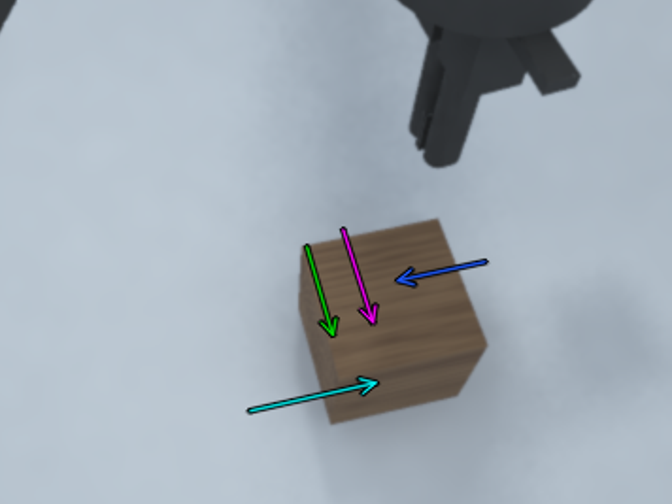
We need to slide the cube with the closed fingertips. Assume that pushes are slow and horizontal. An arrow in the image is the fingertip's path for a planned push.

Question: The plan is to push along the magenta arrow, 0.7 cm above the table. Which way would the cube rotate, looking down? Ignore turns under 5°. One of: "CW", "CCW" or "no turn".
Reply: no turn
